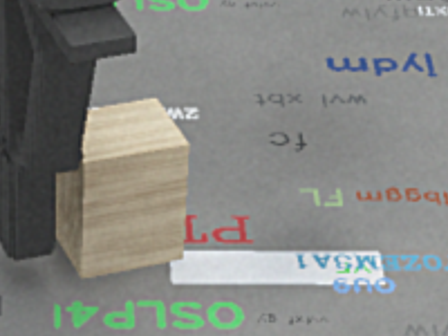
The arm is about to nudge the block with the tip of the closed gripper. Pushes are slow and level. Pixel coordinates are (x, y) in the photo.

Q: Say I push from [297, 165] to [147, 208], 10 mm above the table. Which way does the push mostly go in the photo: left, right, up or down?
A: left

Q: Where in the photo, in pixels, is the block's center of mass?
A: [119, 188]

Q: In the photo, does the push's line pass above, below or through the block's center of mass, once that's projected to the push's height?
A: Through it

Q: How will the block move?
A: It slides along with almost no turn.
